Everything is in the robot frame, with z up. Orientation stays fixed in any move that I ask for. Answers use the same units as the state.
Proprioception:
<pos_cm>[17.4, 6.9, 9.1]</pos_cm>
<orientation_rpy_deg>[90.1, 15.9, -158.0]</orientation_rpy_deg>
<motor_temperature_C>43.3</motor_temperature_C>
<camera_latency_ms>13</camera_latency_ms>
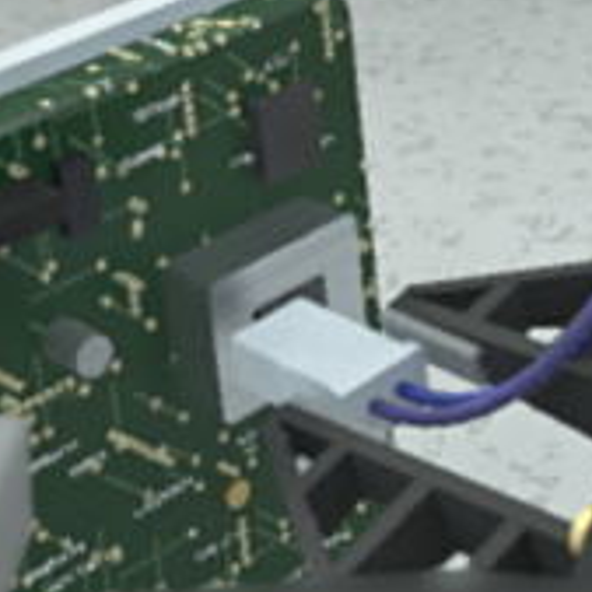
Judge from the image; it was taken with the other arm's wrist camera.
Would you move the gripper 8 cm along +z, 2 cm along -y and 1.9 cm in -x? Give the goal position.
[15.5, 4.9, 17.1]
